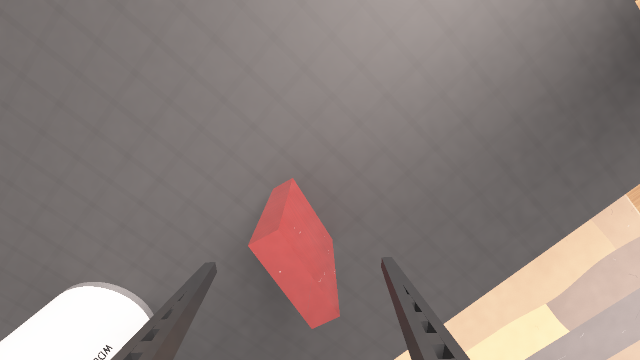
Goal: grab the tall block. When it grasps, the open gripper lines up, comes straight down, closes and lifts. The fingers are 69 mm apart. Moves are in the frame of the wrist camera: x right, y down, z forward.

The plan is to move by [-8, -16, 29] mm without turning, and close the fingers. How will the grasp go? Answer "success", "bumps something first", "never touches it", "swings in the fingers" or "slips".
success

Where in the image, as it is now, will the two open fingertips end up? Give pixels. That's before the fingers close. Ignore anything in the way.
[223, 218] and [354, 214]

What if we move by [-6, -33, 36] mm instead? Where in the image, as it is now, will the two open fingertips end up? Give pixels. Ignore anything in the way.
[230, 185] and [354, 181]

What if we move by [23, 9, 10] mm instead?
[275, 278] and [426, 274]

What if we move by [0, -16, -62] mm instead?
[86, 288] and [458, 278]

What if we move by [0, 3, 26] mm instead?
[235, 257] and [369, 253]

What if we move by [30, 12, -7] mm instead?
[286, 302] and [462, 297]

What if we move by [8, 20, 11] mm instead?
[242, 303] and [392, 298]

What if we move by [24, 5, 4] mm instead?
[275, 276] and [434, 271]
